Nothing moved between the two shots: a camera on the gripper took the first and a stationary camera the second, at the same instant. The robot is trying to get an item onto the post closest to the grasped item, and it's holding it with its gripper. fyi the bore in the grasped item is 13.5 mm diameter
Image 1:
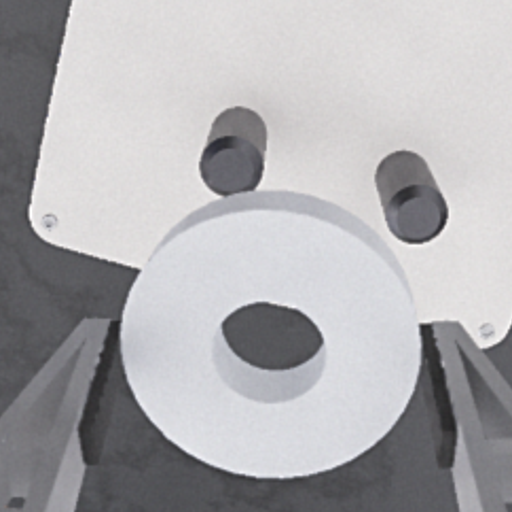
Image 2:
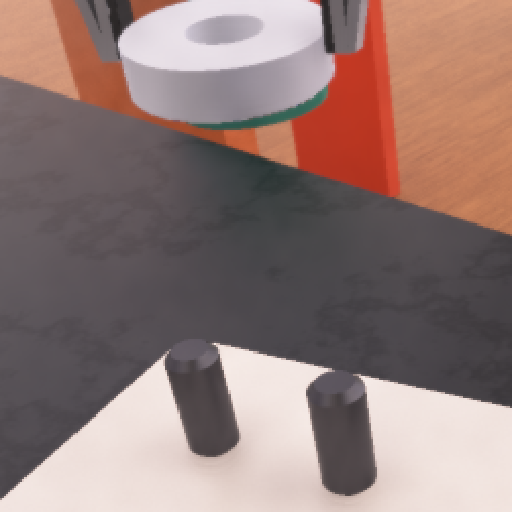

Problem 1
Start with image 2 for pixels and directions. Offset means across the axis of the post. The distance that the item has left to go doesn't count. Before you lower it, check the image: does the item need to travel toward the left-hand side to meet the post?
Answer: No
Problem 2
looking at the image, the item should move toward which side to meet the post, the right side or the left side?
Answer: the right side
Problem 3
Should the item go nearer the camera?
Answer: Yes
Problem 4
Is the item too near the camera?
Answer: No
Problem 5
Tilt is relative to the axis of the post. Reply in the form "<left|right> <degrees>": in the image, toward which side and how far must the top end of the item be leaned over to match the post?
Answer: left 2
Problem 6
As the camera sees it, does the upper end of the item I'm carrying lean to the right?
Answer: Yes
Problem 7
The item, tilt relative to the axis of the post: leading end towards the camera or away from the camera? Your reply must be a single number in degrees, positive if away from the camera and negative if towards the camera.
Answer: 3
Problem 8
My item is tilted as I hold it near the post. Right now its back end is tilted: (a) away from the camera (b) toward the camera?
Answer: b
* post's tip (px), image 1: [230, 170]
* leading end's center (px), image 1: [274, 323]
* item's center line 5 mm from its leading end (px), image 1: [271, 340]
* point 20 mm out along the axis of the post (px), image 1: [223, 205]
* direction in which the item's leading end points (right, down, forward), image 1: [0.04, -0.16, 0.99]
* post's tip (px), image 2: [334, 381]
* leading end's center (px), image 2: [232, 79]
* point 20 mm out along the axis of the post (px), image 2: [321, 299]
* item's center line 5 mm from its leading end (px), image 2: [227, 50]
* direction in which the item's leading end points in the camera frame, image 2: [0.07, 0.74, 0.67]
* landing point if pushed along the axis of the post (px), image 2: [291, 379]
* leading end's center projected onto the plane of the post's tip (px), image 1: [280, 170]
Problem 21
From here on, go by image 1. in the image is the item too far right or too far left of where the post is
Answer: too far right
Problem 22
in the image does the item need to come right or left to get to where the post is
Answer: left
